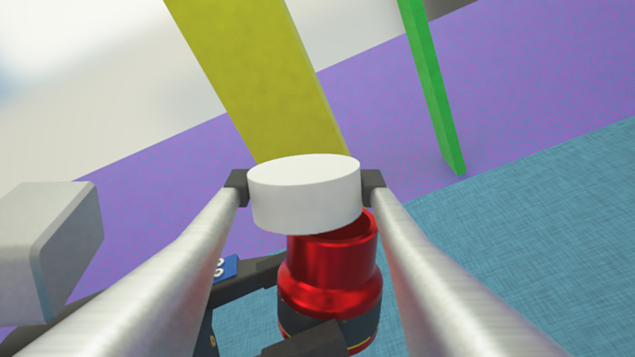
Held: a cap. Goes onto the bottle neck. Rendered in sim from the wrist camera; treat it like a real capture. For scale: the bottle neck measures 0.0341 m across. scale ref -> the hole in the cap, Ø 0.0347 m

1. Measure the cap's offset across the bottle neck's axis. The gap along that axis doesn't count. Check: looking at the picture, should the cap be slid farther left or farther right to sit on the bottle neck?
Farther right

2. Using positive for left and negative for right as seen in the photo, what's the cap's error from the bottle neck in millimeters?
+9.1 mm

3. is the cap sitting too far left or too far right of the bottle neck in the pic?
too far left

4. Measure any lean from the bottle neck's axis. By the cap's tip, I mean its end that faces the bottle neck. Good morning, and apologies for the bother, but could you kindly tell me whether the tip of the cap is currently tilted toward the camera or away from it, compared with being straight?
Toward

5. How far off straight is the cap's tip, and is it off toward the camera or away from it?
5.7°, toward the camera

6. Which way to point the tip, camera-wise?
Away from the camera.

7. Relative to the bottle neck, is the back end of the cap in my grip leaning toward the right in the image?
No

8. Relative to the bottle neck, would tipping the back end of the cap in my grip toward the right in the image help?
Yes

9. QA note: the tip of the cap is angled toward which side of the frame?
Right
